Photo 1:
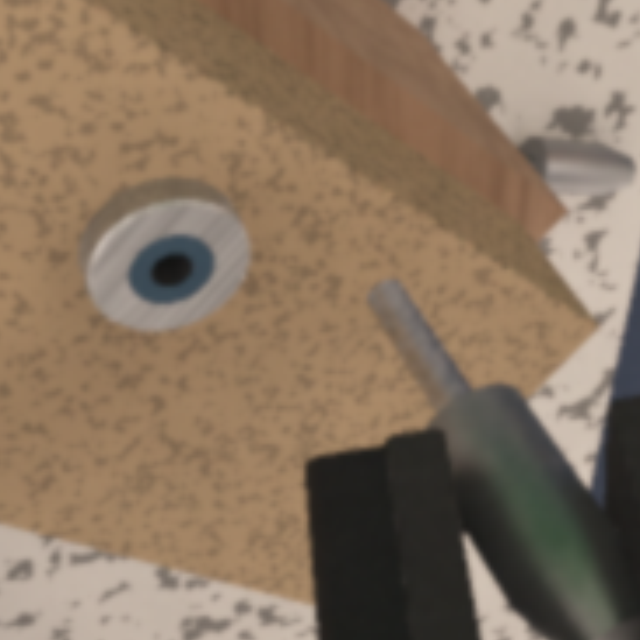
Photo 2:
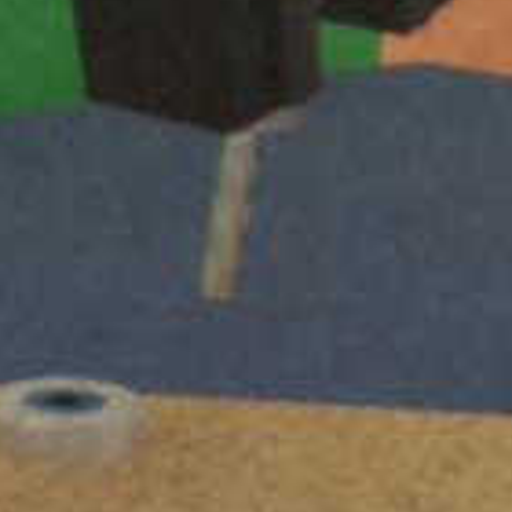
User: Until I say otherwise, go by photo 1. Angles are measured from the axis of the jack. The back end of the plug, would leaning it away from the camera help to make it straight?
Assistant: No
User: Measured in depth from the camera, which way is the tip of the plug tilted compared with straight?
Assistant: Toward the camera
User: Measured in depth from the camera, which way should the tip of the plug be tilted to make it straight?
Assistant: Away from the camera
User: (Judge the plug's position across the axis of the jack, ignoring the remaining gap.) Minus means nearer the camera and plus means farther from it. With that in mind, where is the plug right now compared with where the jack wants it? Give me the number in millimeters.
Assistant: +7.0 mm
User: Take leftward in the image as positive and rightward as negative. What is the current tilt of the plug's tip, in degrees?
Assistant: 2°
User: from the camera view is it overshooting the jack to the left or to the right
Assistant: to the right
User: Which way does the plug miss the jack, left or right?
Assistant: right
